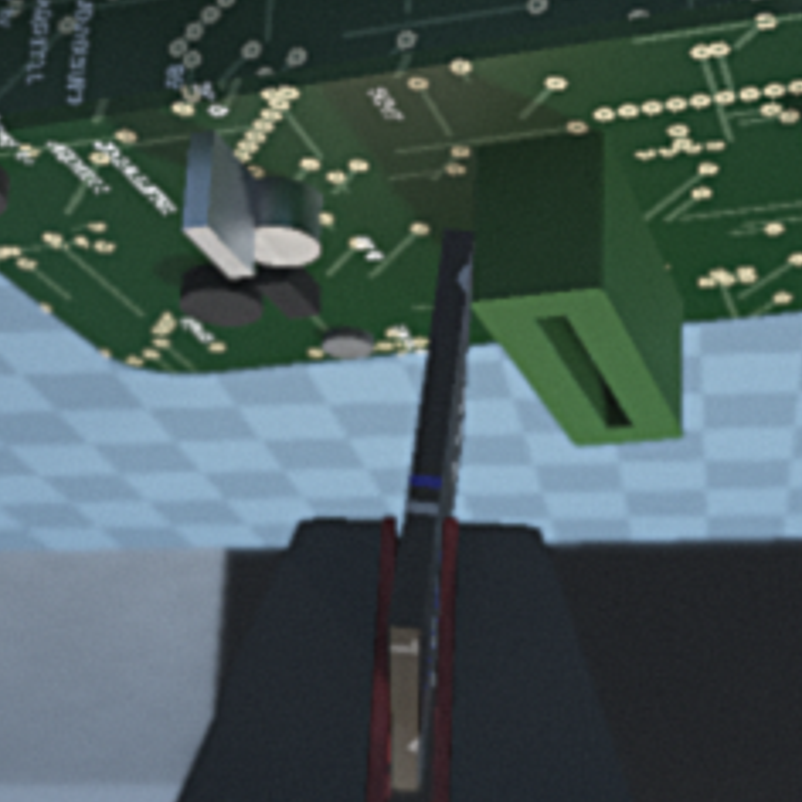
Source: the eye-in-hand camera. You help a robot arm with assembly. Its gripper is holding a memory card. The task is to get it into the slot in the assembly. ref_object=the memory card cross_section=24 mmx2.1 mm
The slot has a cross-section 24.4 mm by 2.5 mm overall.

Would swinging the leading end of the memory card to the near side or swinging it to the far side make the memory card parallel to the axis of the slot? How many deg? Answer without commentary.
15° to the near side
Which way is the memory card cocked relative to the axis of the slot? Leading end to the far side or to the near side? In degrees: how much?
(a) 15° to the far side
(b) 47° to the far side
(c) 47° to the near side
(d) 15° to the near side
a
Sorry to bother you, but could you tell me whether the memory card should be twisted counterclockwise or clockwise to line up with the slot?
Counterclockwise
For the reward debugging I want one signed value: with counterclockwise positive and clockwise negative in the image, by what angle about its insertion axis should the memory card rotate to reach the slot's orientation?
19°
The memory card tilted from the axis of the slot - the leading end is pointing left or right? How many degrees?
4° right
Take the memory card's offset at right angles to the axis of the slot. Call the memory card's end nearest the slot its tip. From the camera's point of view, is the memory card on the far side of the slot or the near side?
The near side
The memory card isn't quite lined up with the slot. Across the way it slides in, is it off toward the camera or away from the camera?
toward
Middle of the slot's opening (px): (587, 377)
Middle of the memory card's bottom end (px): (455, 337)
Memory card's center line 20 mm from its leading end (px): (425, 561)
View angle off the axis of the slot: 67°
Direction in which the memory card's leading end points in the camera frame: [0.07, -0.85, 0.53]
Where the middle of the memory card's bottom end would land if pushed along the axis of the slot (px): (456, 286)
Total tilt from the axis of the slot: 15°
